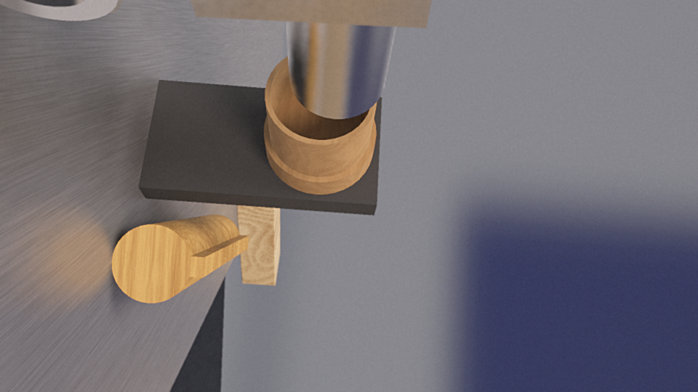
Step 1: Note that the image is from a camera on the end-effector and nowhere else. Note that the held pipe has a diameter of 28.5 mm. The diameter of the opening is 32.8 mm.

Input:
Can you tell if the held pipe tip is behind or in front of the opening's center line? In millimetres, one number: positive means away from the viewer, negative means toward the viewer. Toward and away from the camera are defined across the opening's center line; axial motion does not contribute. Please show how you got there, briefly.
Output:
Tip at [337, 76], opening at [321, 94]
Gap along the axis ≈ 17.0 mm
Pushed straight in, it lands at [335, 104]
Its miss has a component of 9.7 px toward the viewer
Scale that way ≈ 2.73 px/mm
Offset = 9.7 / 2.73 = 3.6 mm
So: -3.6
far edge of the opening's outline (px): [323, 51]
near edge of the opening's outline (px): [318, 139]
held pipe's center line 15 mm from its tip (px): [339, 47]
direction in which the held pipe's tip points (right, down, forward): [-0.05, 0.37, 0.93]
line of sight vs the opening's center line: 30 degrees
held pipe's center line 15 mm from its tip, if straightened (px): [339, 47]
